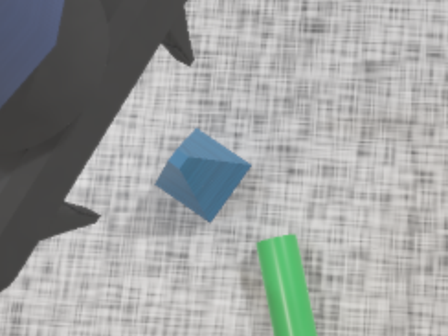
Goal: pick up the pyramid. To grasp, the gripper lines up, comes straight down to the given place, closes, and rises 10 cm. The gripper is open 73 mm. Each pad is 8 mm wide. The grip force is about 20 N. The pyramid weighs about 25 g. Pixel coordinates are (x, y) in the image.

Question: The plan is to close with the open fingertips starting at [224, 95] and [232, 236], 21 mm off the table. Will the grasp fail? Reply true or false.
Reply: true
